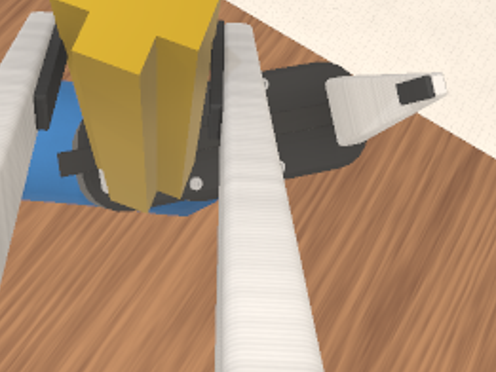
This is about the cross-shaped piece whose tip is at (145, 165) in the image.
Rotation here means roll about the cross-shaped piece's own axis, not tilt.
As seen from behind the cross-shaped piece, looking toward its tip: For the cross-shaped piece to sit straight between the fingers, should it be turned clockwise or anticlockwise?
Anticlockwise
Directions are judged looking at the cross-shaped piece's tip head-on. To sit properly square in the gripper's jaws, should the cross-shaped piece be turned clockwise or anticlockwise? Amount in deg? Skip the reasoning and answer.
Clockwise, 17 deg
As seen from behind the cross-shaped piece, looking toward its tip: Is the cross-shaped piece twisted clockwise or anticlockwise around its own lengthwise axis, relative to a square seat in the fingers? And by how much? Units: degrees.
Clockwise, 17 deg
